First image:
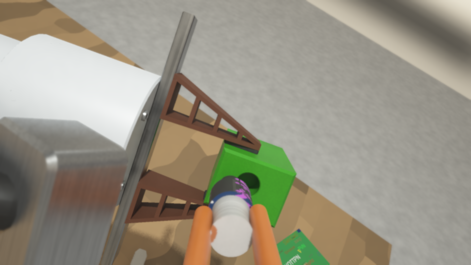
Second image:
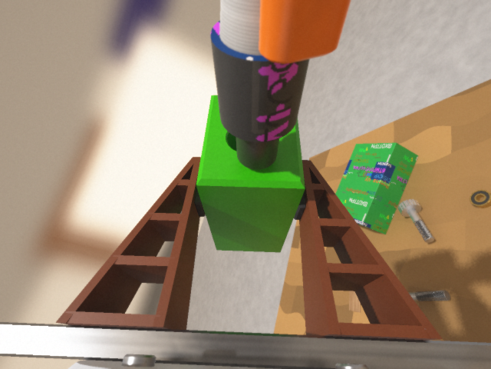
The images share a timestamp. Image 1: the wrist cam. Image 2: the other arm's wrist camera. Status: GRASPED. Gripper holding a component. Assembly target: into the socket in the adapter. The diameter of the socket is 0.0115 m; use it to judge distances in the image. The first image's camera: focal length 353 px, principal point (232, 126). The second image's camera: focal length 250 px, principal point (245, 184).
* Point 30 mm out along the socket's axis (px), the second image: (247, 27)
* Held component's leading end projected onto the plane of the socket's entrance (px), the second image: (256, 157)
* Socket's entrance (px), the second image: (246, 136)

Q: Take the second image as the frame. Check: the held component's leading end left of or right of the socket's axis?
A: Right
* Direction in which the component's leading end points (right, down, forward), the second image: [0.01, 0.56, 0.83]
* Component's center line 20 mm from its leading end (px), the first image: (230, 202)
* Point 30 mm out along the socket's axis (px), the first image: (249, 210)
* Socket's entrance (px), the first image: (247, 185)
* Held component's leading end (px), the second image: (256, 154)

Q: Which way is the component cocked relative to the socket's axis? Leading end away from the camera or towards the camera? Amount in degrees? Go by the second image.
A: 2° towards

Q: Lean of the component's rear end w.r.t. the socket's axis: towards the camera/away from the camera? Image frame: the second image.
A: Away

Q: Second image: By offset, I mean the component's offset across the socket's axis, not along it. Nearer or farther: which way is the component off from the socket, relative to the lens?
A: Nearer

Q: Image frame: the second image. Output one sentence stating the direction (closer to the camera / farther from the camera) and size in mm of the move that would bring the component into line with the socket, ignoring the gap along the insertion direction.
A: Move it 7.5 mm farther from the camera.
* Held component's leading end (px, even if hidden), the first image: (230, 186)
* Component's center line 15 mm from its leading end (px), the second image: (258, 110)
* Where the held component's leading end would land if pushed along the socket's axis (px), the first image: (230, 185)
